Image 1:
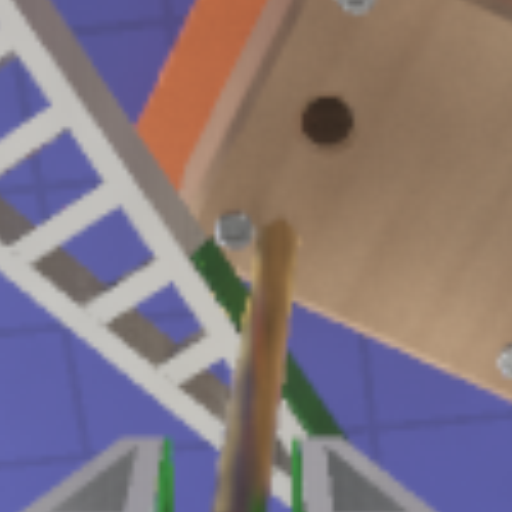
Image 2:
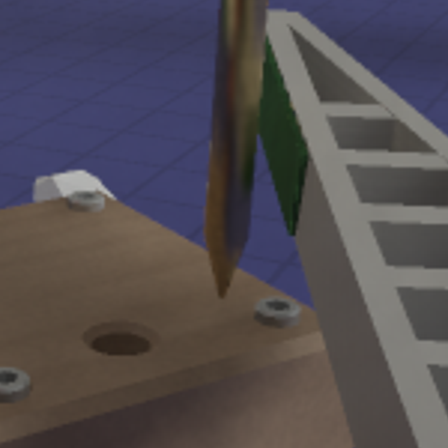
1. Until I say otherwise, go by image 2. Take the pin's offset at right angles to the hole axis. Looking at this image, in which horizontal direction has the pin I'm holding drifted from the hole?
To the right.

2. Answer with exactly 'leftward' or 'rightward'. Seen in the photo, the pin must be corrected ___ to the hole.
leftward

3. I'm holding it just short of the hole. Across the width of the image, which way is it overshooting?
To the right.

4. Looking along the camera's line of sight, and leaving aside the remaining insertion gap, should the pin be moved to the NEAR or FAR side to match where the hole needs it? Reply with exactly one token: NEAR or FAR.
NEAR

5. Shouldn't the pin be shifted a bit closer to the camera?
Yes

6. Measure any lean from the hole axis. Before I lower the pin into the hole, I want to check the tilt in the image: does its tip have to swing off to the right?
Yes
